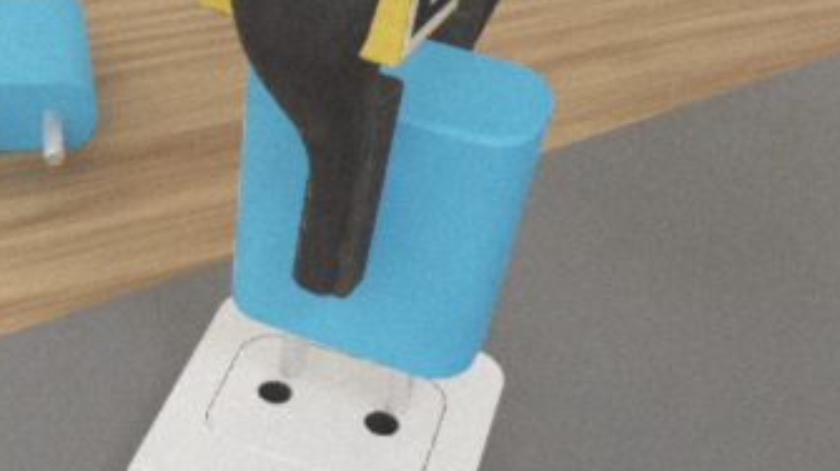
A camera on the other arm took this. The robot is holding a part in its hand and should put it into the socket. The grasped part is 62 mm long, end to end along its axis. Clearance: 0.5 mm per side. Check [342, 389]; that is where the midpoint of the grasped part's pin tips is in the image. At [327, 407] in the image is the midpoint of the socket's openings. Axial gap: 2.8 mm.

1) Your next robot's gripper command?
Swing the part's top 5.2 degrees away from the camera, pivoting on its leading end. Twist it 4.5 degrees counterclockwise, as seen from its top. Shift the part 2 mm left and 2 mm toward the camera. Then push it straight in.
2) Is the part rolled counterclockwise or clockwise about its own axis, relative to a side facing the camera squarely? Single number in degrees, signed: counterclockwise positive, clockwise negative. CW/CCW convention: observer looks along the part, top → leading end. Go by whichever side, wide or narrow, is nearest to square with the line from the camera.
-13.4
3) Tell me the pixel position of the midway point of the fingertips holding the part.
[368, 231]
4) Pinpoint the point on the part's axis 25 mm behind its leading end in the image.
[362, 279]
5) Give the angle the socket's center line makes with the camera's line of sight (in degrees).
47.7
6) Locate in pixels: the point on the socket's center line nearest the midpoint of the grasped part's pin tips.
[330, 395]
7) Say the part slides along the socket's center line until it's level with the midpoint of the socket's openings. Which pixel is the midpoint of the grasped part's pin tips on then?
[340, 401]
